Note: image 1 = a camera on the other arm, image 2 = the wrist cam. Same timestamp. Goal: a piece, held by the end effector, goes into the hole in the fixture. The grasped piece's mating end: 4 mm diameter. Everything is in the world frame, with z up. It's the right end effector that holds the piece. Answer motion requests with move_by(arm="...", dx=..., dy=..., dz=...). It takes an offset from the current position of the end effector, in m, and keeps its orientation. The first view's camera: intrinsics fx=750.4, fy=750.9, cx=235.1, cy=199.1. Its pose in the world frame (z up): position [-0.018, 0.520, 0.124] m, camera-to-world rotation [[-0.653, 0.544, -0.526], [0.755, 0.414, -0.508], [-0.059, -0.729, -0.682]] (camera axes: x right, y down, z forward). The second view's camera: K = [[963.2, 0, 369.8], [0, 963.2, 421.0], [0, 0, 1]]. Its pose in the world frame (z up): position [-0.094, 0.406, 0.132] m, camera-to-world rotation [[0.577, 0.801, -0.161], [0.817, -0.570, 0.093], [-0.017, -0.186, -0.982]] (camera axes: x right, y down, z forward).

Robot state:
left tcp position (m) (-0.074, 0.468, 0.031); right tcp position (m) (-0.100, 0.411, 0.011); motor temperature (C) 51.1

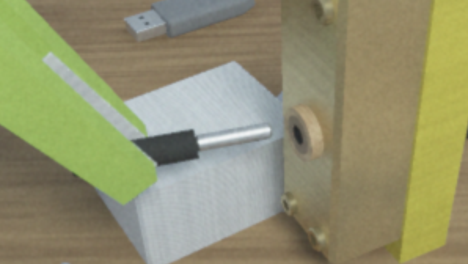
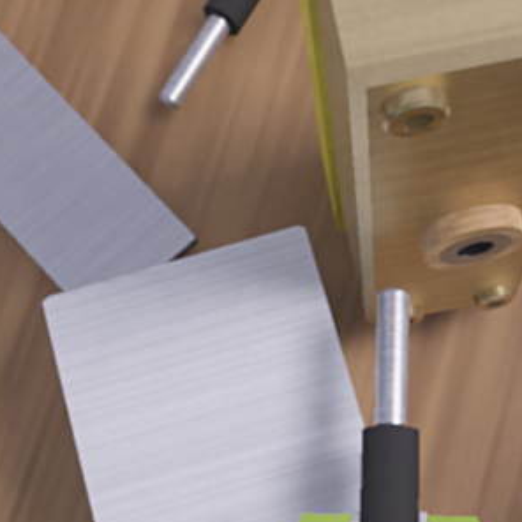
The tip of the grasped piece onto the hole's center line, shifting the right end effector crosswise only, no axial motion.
move_by(arm="right", dx=0.004, dy=0.010, dz=0.005)

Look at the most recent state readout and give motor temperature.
51.1 C

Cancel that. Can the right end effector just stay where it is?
move_by(arm="right", dx=0.000, dy=0.000, dz=0.000)
